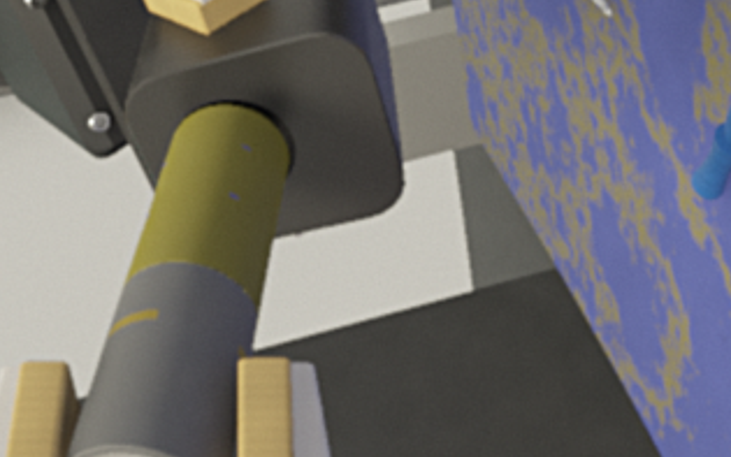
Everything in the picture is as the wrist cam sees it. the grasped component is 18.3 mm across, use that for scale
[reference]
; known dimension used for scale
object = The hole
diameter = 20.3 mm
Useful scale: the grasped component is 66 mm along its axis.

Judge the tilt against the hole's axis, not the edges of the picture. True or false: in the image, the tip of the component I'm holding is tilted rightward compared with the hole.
True
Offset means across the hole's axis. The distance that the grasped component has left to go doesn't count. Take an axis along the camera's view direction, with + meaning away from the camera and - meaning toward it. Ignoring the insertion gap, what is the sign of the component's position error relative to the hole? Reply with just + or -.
-
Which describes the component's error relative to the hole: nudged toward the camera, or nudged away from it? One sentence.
It's nudged toward the camera.
